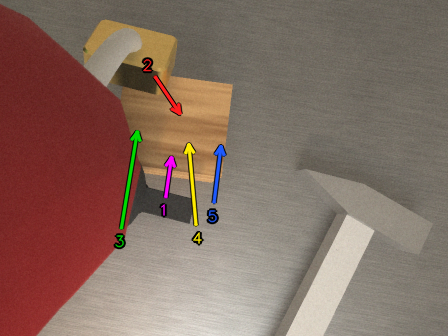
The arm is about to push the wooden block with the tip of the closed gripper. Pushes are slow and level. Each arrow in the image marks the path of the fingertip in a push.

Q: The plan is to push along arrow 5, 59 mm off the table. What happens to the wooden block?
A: It slides, and turns counterclockwise by about 25° (seen from above).
